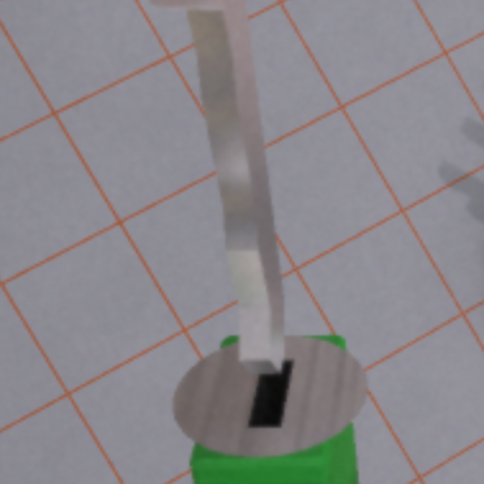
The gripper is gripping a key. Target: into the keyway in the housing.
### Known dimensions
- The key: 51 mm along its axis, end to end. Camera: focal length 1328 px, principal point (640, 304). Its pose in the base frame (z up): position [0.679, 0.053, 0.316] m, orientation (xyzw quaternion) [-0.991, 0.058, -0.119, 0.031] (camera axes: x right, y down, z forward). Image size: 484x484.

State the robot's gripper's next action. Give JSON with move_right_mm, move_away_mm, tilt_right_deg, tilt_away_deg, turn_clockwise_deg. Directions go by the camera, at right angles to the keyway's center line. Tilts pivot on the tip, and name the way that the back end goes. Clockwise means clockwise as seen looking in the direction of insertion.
{"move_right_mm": 0.0, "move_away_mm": -0.1, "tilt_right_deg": 0, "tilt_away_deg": 0, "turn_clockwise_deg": 0}

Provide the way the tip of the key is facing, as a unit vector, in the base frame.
[0.00, -0.77, -0.64]

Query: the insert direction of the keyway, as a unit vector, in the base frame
[0.00, -0.77, -0.64]

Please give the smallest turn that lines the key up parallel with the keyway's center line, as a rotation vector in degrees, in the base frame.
[0, 0, 0]

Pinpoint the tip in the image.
(267, 363)

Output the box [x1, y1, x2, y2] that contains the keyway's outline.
[247, 360, 294, 428]

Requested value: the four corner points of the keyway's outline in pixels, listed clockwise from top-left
(262, 360), (294, 360), (281, 427), (247, 428)

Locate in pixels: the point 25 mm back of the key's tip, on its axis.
(217, 14)

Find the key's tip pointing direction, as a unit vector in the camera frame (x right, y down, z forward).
[-0.05, 0.81, 0.58]

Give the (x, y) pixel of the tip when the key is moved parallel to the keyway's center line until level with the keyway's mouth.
(271, 392)
